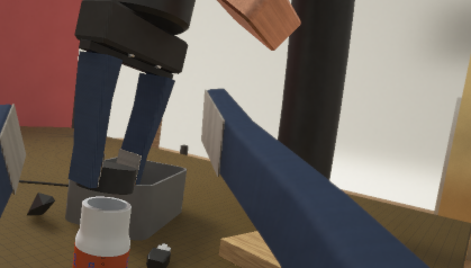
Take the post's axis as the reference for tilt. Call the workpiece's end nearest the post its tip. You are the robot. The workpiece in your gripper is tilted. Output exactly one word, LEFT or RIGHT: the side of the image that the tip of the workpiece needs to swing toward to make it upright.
RIGHT
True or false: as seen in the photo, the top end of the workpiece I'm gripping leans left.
False
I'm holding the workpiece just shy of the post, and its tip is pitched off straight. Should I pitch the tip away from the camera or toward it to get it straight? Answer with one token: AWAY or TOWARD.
AWAY
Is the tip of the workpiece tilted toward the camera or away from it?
toward
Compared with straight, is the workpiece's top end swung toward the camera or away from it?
The top end is swung away from the camera.
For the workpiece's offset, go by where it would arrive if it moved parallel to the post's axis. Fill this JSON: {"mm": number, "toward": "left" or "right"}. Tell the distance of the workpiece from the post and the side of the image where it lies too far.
{"mm": 3.4, "toward": "left"}
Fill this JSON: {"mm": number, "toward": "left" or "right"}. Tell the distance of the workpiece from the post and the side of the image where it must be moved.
{"mm": 3.4, "toward": "right"}
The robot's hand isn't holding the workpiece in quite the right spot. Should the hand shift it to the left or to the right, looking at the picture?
It should shift it to the right.
